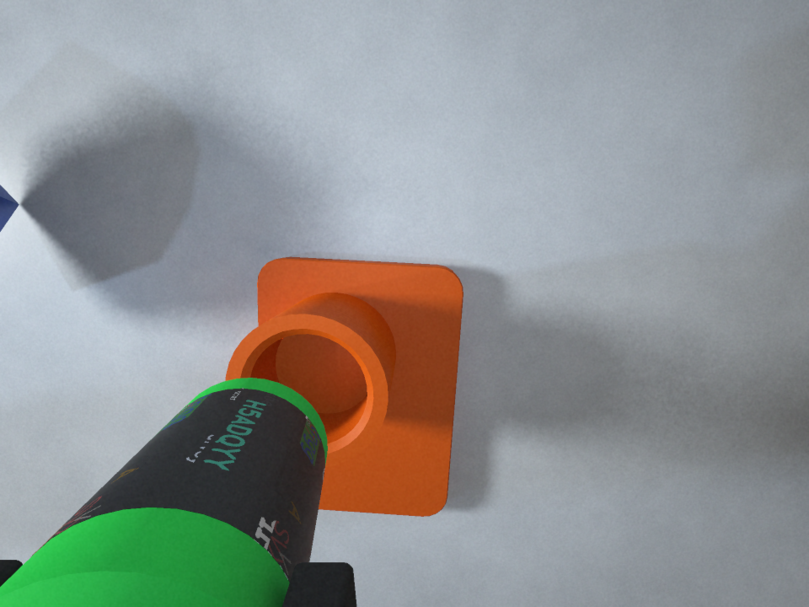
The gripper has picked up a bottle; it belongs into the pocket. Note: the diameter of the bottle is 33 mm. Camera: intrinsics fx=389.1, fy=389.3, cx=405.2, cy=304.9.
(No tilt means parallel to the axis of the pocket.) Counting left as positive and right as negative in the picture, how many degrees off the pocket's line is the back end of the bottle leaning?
-8°

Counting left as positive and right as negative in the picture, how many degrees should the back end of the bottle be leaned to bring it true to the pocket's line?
8°

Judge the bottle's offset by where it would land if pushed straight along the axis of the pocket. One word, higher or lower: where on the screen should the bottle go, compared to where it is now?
higher

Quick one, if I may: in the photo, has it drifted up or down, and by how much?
Down, 1.8 mm

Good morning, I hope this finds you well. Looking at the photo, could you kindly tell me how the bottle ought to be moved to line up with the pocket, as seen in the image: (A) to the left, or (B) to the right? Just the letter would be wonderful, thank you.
B

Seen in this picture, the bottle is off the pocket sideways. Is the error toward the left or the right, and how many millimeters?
Toward the left, 5.2 mm
